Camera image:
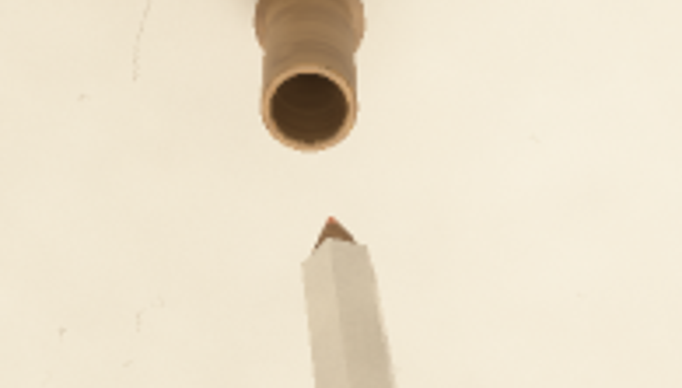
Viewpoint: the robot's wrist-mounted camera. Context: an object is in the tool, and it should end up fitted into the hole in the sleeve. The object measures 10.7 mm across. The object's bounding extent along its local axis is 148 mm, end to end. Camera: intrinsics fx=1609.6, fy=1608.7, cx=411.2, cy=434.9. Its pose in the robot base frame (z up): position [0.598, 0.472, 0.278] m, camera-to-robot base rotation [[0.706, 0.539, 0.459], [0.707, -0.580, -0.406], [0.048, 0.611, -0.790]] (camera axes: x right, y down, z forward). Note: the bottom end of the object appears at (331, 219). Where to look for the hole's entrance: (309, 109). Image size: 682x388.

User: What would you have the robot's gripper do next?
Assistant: Swing the object's tail end 4 degrees left, pivoting on its leading end. Shift the object 3.3 mm left and 1.6 mm to the far side. Then push it straight in.

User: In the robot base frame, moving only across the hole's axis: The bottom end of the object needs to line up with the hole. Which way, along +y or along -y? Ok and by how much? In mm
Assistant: -y, 3.5 mm

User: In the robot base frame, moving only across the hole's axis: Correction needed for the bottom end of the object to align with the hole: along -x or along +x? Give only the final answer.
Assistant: -x

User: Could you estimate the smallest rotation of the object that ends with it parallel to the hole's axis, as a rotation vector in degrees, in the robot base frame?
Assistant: [3, -2, 0]

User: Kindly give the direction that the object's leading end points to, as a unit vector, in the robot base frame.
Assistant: [-0.03, -0.06, -1.00]

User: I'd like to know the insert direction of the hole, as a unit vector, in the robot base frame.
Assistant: [0.00, 0.00, -1.00]

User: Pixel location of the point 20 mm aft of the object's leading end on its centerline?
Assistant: (342, 292)

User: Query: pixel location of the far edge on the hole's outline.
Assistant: (309, 143)

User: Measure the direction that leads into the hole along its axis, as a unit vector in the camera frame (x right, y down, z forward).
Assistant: [-0.05, -0.61, 0.79]

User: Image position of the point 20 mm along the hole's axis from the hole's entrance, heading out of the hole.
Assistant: (308, 168)

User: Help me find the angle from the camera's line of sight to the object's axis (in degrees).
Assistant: 29 degrees

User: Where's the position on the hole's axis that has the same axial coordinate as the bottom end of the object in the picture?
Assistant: (308, 229)

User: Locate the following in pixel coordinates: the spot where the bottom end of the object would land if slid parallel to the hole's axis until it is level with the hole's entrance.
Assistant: (329, 100)
